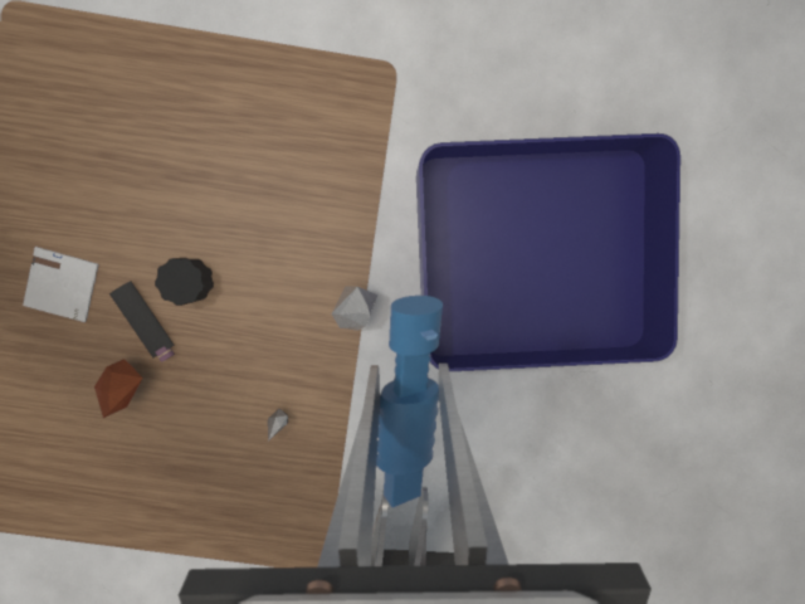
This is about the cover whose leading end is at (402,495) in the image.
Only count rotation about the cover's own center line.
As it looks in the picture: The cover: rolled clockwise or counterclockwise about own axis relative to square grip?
Counterclockwise

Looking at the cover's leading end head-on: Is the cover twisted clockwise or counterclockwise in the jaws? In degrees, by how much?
Clockwise, 29°

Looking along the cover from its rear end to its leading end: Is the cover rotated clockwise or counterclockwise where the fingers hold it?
Counterclockwise

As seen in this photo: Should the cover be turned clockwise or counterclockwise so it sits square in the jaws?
Clockwise
